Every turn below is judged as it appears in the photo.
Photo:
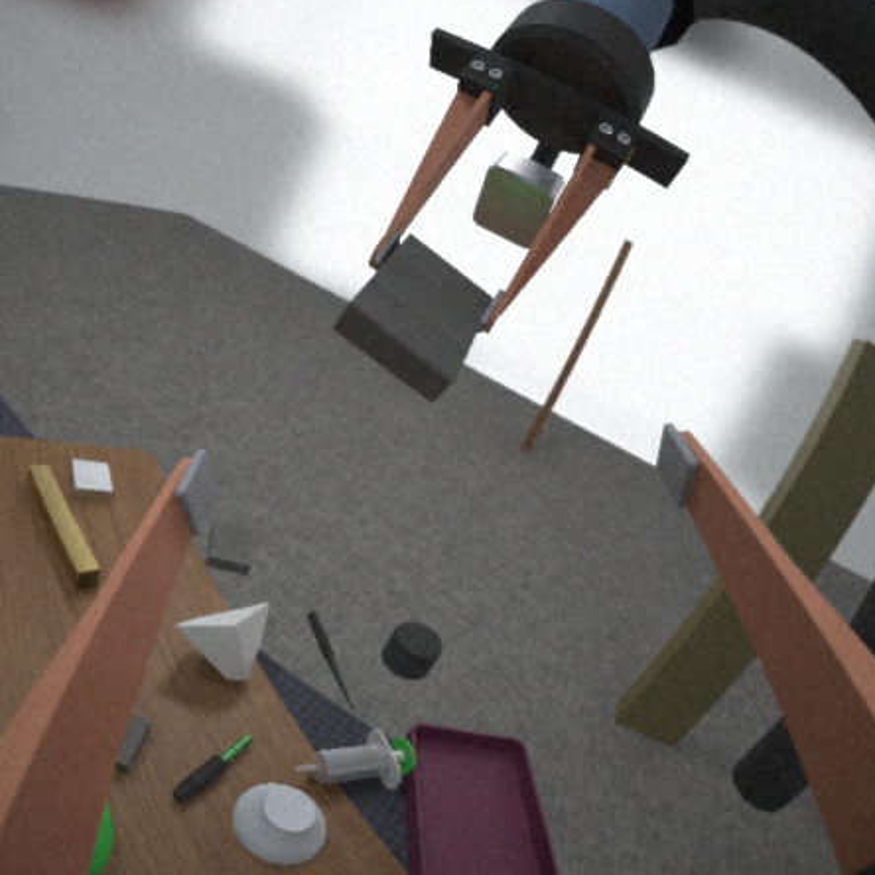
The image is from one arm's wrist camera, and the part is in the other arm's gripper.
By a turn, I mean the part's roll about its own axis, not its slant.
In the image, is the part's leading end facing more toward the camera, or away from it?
toward
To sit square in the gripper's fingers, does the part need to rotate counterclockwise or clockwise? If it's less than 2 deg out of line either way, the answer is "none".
counterclockwise
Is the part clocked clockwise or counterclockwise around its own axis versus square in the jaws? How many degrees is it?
14 deg clockwise
